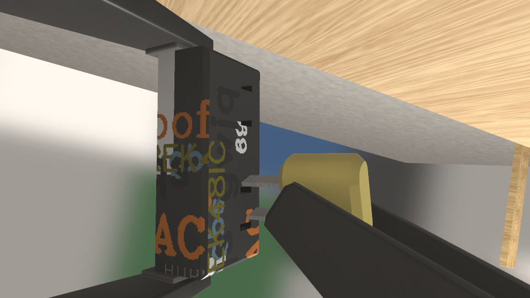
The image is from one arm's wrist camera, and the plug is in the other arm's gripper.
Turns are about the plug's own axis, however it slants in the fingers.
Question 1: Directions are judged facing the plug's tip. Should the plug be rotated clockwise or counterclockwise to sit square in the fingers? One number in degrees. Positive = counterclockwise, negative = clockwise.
21.1

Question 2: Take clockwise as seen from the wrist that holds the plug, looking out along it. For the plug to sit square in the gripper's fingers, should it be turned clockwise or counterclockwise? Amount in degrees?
clockwise, 21.1 deg

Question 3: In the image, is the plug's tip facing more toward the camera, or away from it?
away
